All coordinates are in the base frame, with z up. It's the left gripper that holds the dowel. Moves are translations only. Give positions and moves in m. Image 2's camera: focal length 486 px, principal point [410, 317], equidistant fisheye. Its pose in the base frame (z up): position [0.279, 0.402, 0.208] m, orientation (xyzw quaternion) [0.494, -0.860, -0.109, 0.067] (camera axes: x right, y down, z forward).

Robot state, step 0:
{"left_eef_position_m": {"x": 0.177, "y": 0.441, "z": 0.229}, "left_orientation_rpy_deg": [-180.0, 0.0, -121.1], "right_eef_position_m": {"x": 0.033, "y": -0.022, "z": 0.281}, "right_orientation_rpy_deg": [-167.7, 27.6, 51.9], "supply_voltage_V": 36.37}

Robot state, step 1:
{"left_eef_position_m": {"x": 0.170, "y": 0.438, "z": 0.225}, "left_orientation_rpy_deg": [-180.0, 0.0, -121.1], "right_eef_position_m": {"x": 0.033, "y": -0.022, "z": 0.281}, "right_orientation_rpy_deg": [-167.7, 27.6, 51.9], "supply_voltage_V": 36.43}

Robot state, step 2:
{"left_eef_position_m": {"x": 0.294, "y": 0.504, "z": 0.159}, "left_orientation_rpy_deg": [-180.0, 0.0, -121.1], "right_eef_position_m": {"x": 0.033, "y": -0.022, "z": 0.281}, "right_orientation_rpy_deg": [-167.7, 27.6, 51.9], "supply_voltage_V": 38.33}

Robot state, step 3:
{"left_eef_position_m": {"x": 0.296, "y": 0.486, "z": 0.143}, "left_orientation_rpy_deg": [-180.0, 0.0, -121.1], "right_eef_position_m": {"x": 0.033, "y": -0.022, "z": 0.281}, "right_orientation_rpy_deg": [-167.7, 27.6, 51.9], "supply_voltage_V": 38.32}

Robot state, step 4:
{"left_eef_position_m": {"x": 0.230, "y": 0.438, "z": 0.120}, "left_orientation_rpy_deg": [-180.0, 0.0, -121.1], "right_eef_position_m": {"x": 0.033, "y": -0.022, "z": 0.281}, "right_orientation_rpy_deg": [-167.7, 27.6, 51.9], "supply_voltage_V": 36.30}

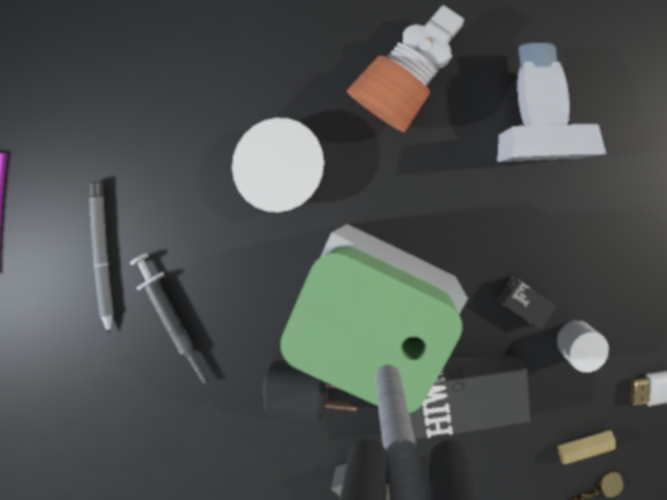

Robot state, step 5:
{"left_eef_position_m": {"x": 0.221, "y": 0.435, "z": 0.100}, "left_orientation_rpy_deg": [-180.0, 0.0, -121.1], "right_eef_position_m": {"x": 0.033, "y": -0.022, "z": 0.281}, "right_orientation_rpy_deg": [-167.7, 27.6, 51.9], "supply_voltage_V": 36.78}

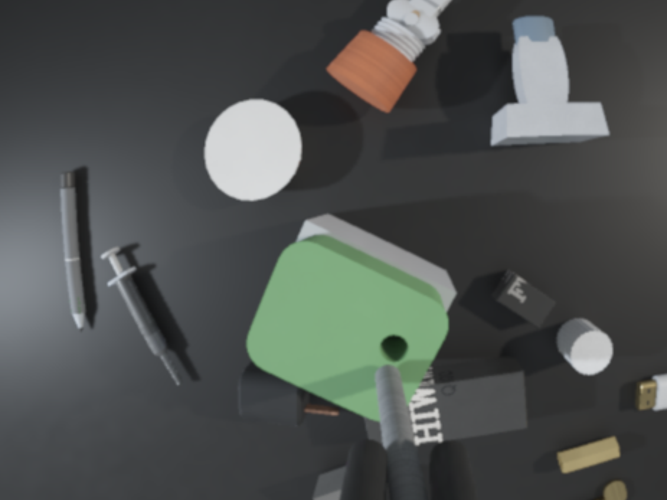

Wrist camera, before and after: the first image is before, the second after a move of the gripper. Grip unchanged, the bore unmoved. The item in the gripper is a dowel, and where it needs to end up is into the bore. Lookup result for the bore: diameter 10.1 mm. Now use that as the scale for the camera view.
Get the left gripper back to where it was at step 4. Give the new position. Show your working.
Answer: Now at {"x": 0.221, "y": 0.435, "z": 0.100}
Move by {"x": 0.009, "y": 0.003, "z": 0.020}
x: 0.221 + 0.009 = 0.230
y: 0.435 + 0.003 = 0.438
z: 0.100 + 0.020 = 0.120
=> {"x": 0.230, "y": 0.438, "z": 0.120}
